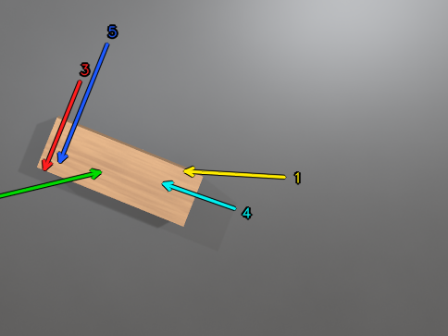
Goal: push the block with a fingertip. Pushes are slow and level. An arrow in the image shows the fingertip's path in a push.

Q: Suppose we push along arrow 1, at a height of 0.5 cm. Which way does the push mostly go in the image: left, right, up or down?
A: left

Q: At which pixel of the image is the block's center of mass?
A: [118, 169]

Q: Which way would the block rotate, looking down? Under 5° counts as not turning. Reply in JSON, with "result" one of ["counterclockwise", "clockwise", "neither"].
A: {"result": "neither"}
